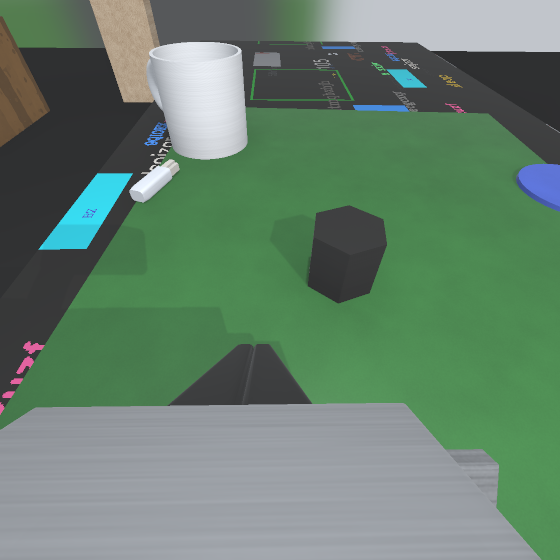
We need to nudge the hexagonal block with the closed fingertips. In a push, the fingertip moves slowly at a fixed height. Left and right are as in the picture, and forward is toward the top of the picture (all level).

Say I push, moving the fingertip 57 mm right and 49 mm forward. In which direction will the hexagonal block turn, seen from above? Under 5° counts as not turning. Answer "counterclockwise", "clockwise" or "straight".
counterclockwise

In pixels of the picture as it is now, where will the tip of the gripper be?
[353, 282]

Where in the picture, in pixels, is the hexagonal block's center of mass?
[343, 254]

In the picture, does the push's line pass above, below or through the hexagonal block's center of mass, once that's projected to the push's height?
Below it
